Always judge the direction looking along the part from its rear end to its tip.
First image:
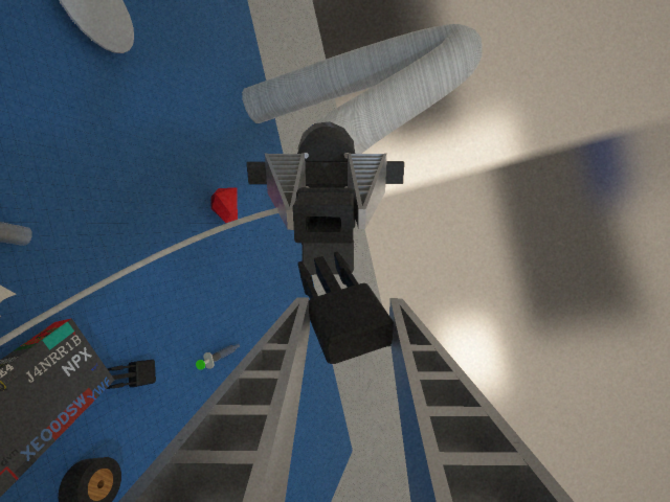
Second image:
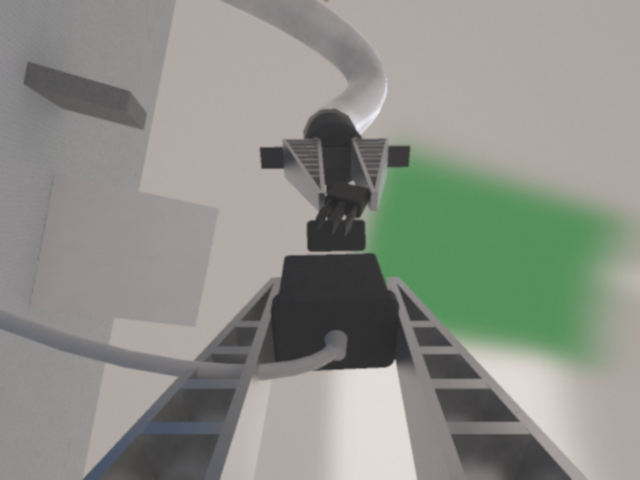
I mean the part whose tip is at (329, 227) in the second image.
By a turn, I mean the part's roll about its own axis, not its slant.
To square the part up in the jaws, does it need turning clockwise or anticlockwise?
Clockwise

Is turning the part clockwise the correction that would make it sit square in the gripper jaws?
Yes
